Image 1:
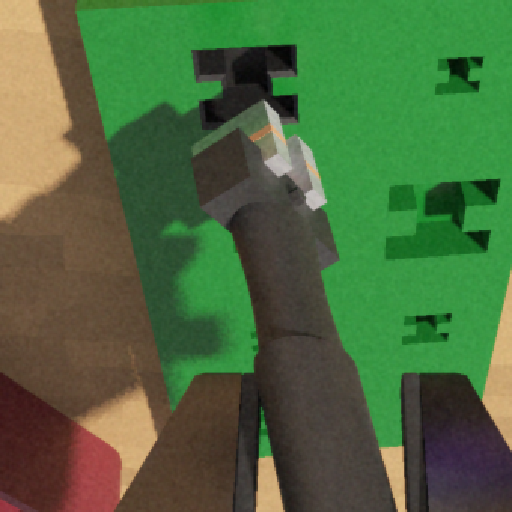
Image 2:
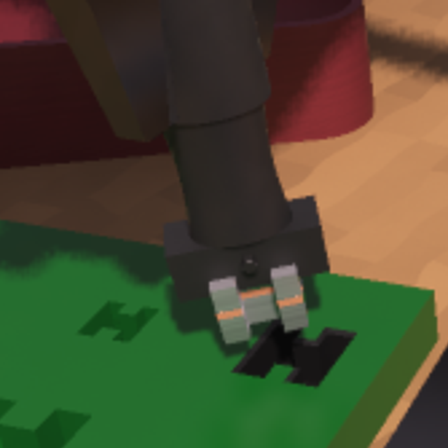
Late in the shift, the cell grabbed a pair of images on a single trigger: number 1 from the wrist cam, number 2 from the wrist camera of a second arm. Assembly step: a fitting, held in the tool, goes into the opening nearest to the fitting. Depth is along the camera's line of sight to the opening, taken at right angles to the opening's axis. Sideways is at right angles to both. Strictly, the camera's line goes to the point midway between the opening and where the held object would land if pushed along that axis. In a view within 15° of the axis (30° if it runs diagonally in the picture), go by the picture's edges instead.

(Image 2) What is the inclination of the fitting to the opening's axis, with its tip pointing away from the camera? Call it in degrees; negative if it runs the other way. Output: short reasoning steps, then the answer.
If it were straight, the fitting would be seen about 55° from end-on
It's seen about 49° from end-on
Its back end leans 55 - 49 = 6° closer to the camera, so its tip points farther from the camera
So: 6
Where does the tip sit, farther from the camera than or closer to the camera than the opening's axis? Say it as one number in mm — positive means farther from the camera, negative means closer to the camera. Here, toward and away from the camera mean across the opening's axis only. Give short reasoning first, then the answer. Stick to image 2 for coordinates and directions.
Image 2: tip at (264, 310), opening at (295, 351)
Image 1: tip at (251, 145), opening at (247, 88)
Let g be the gap along the axis, d the offset away from image 2's camera, and s the offset to the right in image 2
s ≈ -3.9 mm
In image 2 it looks 7.7 mm out along the axis: 0.8 g + 0.6 d + 0.01 s = 7.7
In image 1 it looks 0.1 mm across the axis (right is positive): -0.84 d - 0.54 s = 0.1
Solving: g = 7.9 mm, d = 2.4 mm
So: 2.4
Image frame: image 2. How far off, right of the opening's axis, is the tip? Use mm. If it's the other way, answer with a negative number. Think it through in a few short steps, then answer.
Tip at (264, 310), opening at (295, 351)
Gap along the axis ≈ 7.8 mm
Pushed straight in, it lands at (270, 347)
Its miss has a component of 24.1 px left
Scale that way ≈ 6.19 px/mm
Offset = 24.1 / 6.19 = 3.9 mm
So: -3.9
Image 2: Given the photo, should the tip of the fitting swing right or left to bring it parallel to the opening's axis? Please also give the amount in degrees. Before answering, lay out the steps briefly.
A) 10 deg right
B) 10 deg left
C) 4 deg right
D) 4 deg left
Tip at (264, 310)
50 mm back along its center line: (197, 59)
If it were straight, that would be at (220, 39)
The difference has a component of 25.0 px left
At about 7.21 px/mm, that's 25.0 / 7.21 = 3.5 mm
Its back end leans asin(3.5 / 50) = 4° that way, so its tip points right
So: D
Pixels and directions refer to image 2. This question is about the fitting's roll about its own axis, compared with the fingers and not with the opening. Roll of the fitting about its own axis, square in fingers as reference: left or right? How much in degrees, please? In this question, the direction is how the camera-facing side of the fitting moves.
31 deg right
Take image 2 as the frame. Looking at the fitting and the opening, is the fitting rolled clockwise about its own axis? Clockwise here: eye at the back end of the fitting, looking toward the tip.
No
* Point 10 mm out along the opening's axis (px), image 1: (250, 133)
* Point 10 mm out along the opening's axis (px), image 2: (288, 304)
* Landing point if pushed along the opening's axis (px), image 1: (249, 111)
